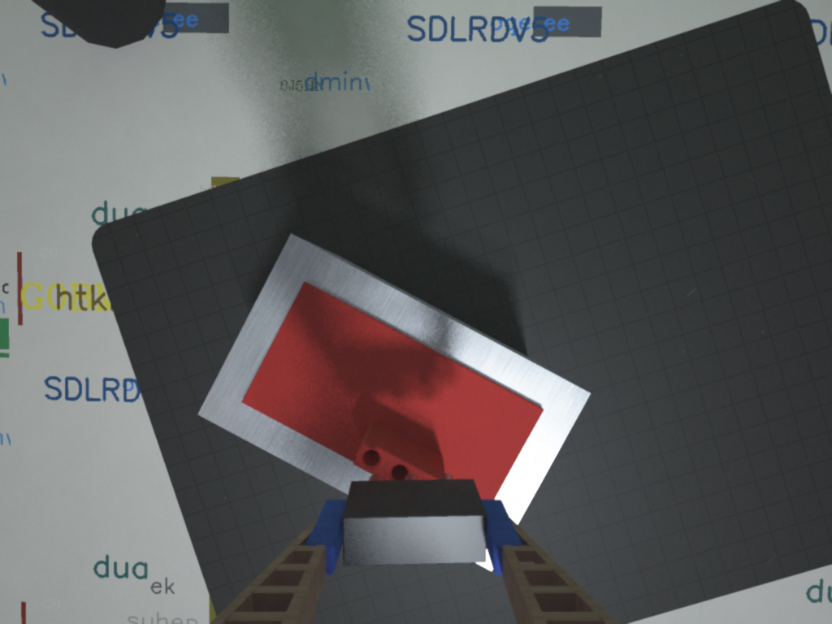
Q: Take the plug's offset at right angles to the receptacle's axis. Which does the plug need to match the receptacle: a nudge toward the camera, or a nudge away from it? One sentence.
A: It needs a nudge away from the camera.
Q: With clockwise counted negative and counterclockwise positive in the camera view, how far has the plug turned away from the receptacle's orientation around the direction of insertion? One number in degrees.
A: +28°
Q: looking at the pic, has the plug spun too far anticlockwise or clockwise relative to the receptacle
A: anticlockwise
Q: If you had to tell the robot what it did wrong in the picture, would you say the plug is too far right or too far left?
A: I'd say it's too far right.
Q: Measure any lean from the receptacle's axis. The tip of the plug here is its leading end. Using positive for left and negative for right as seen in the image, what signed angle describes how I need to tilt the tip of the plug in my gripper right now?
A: -3°
